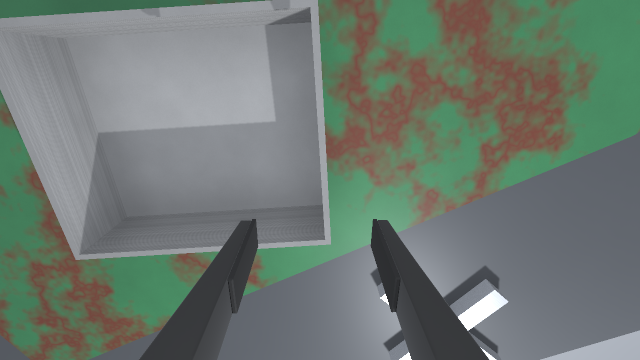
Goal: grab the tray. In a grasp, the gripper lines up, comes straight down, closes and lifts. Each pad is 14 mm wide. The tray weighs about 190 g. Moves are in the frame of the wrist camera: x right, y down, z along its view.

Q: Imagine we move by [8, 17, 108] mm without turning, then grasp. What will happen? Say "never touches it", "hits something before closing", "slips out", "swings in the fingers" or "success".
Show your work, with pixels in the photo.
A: Open fingertips: [296, 229] and [358, 228]
Their height above the table: 20 mm
Way in: a finger hits the tray at [282, 247].
Answer: hits something before closing

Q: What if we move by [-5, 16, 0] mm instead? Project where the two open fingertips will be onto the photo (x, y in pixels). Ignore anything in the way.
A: [245, 269] and [359, 269]

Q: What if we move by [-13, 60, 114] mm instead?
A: [271, 279] and [331, 279]

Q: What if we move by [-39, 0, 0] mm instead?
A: [167, 232] and [282, 232]

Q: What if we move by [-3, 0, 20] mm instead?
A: [259, 226] and [357, 225]
